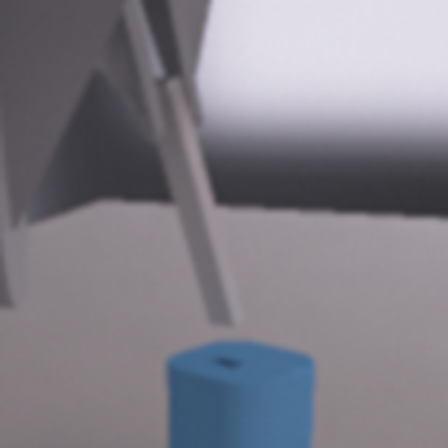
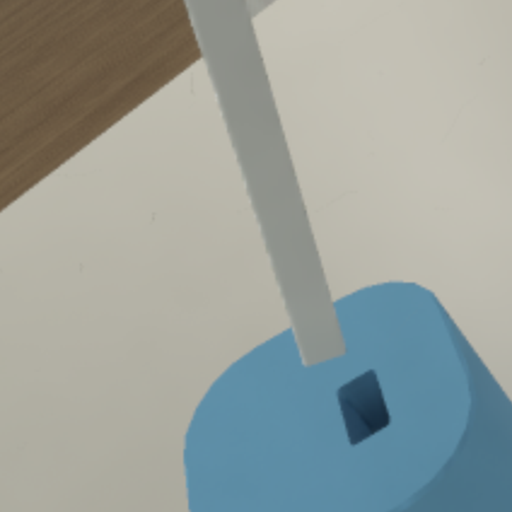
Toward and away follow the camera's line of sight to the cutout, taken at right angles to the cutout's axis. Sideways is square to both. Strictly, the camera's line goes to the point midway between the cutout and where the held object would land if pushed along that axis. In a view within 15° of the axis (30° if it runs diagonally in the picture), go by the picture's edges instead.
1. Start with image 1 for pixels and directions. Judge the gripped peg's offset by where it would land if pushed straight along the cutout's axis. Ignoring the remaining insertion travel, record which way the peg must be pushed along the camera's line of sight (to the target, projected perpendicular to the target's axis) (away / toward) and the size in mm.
Away, 2.2 mm
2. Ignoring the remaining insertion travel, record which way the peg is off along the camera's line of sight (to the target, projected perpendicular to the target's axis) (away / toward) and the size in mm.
Toward, 2.2 mm
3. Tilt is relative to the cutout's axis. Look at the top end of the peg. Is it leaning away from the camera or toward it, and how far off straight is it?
Toward the camera, 10 degrees
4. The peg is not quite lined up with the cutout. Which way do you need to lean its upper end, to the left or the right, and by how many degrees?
To the right, 15°
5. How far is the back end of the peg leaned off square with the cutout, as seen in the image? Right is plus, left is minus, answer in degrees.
-15°
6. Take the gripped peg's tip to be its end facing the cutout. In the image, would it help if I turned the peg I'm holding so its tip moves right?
No
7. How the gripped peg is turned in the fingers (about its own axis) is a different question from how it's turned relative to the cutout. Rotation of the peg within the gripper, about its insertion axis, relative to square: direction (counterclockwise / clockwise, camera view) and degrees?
counterclockwise, 25°
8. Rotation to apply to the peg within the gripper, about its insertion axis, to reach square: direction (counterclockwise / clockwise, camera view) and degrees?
clockwise, 25°
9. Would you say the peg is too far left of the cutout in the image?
No
